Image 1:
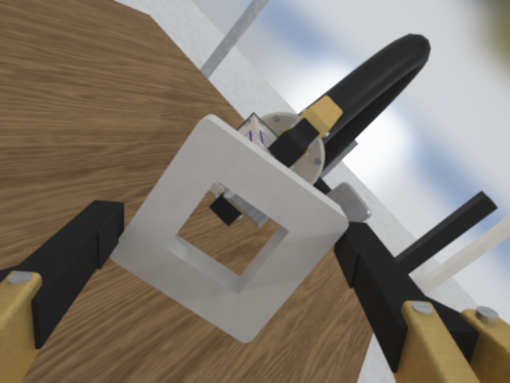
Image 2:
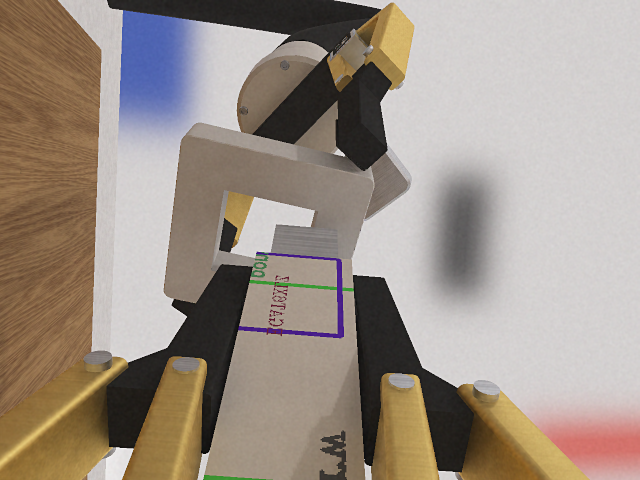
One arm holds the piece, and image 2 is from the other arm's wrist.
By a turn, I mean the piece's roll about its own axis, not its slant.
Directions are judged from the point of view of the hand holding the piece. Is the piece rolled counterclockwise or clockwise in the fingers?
Clockwise
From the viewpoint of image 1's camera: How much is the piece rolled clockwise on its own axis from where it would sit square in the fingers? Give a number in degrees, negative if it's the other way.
30.5
